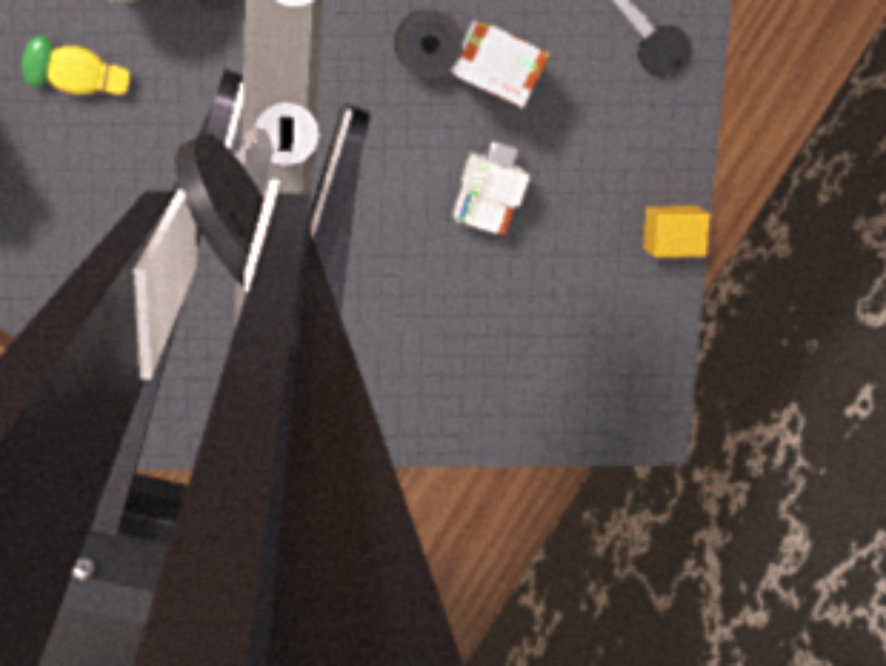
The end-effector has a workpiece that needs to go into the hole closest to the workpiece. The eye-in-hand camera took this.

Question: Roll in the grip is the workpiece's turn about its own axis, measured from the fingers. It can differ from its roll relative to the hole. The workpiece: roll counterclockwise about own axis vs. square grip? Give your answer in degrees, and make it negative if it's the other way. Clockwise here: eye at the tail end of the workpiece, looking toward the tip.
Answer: 32
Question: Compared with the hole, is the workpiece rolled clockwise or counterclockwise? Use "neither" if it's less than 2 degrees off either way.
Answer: counterclockwise
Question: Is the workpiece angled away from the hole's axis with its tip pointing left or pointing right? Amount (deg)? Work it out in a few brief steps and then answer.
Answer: Tip at (262, 134)
50 mm back along its center line: (226, 231)
If it were straight, that would be at (247, 233)
The difference has a component of 20.9 px left
At about 7.2 px/mm, that's 20.9 / 7.2 = 2.9 mm
Its tail end leans asin(2.9 / 50) = 3° that way, so its tip points right
So: right, 3 degrees
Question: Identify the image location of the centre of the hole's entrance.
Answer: (286, 134)
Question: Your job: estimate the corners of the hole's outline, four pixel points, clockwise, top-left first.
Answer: (279, 115), (295, 116), (293, 152), (277, 151)
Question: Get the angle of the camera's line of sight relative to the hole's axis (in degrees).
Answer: 16 degrees
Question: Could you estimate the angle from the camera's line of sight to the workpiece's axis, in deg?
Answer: 17 degrees
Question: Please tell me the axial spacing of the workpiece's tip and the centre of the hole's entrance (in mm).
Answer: 4.0 mm
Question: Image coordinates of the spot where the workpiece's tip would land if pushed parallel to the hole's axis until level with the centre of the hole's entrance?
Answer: (263, 128)
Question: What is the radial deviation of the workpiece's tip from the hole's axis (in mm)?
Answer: 4.7 mm
